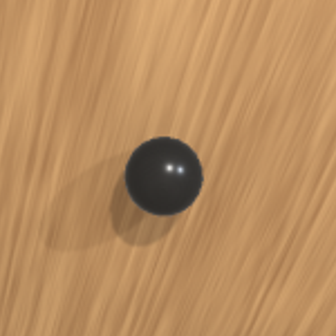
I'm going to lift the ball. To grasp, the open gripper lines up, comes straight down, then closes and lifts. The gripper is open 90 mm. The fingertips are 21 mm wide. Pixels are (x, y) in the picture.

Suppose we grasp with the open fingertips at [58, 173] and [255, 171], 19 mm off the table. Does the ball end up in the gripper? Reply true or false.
true
